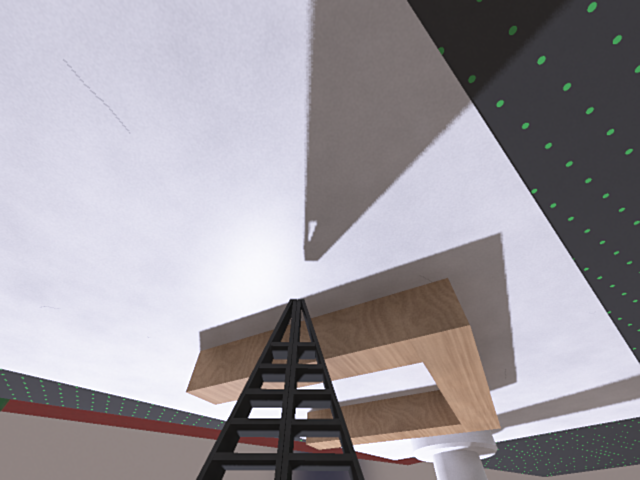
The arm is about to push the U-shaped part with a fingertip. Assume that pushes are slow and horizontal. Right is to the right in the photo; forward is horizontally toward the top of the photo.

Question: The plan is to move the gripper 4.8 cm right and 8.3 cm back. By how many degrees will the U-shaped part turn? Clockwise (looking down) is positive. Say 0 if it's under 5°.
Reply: 0

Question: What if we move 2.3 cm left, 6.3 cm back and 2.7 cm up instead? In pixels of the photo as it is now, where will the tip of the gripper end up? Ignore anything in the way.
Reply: (256, 418)

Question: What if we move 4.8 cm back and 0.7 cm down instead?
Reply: (303, 343)

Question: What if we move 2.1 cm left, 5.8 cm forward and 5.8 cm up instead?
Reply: (88, 415)

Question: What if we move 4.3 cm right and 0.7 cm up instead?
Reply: (397, 318)
